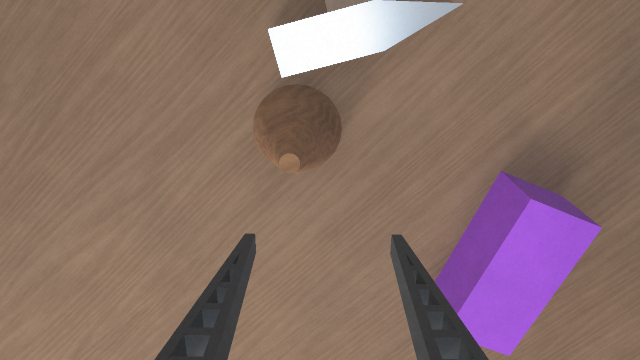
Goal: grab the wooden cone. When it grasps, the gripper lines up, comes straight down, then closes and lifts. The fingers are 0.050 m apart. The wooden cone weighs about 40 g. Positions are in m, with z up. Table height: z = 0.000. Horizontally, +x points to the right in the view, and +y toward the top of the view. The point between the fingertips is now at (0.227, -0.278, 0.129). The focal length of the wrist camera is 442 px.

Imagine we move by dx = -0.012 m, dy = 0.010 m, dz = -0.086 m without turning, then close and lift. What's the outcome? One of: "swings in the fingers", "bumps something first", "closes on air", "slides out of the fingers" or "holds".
holds

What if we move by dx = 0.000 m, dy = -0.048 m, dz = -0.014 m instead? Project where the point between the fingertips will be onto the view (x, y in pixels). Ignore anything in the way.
(322, 324)

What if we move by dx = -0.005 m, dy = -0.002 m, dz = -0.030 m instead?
(311, 212)

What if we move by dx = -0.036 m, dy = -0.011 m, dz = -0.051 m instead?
(248, 210)

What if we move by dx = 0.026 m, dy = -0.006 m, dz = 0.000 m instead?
(393, 257)
